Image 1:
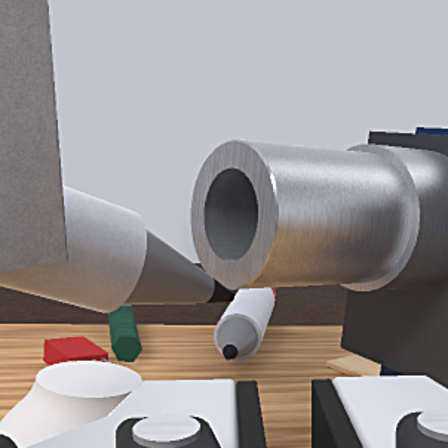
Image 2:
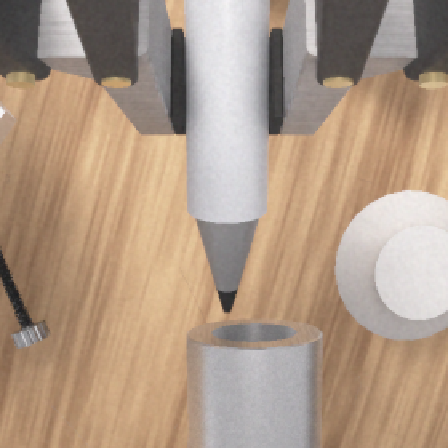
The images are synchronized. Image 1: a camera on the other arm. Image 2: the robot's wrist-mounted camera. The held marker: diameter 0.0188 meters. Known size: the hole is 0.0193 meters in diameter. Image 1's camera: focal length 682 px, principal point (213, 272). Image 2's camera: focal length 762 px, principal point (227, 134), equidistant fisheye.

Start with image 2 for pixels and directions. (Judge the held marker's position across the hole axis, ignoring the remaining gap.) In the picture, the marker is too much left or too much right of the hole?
Too much left
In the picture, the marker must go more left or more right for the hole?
More right
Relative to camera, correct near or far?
Near
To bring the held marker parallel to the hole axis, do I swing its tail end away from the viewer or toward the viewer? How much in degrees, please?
17 deg away
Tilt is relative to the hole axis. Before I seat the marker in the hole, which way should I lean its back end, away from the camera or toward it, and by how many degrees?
Away from the camera, by 17 degrees.
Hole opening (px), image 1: (229, 215)
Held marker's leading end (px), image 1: (231, 297)
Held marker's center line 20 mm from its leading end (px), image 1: (149, 271)
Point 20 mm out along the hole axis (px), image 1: (143, 213)
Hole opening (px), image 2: (254, 332)
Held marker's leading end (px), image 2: (227, 311)
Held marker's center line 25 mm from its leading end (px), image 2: (227, 216)
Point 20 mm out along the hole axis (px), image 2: (253, 245)
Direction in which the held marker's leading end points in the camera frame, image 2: [0.00, 0.97, 0.25]
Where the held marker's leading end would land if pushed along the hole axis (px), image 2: (227, 318)
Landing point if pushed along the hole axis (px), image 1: (239, 297)
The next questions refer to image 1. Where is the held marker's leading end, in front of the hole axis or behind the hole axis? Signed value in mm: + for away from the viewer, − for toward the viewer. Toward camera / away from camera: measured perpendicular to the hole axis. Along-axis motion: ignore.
-3
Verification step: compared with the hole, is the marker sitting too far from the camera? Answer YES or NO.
NO
